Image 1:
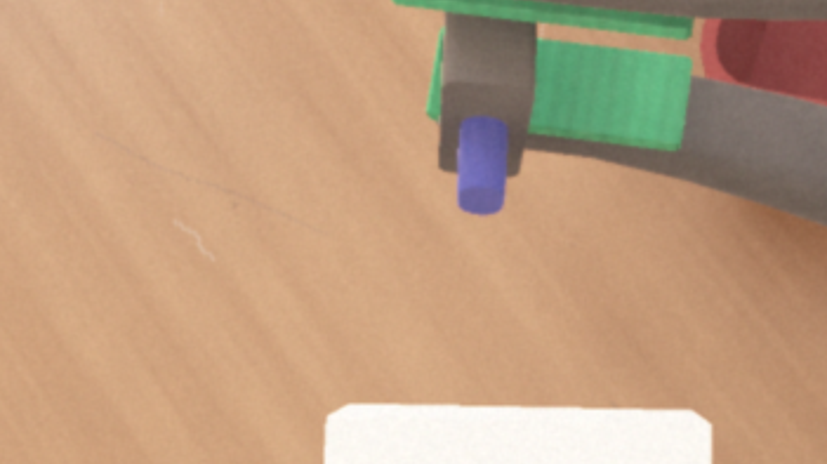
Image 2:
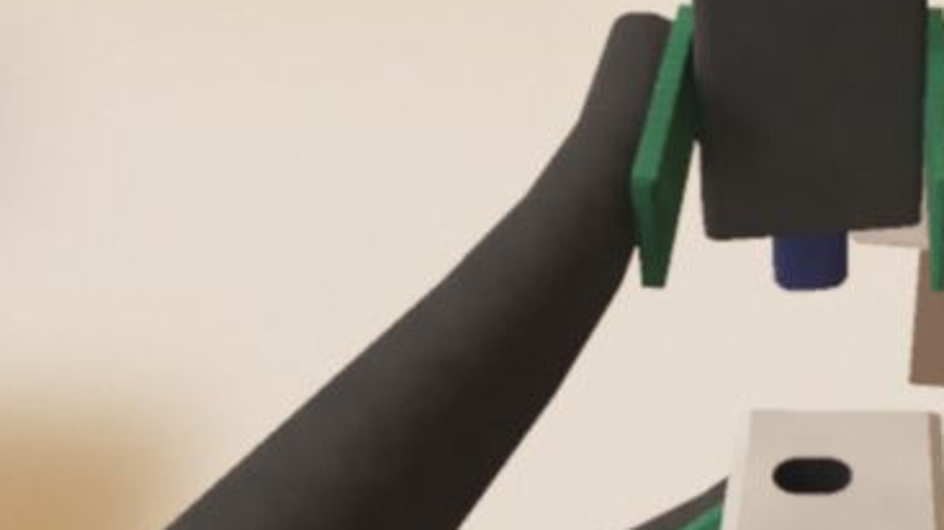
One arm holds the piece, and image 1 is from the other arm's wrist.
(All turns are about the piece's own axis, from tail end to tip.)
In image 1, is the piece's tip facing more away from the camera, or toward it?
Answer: Toward
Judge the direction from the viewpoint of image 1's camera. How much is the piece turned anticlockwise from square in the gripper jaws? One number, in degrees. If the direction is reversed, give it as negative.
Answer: -9.7
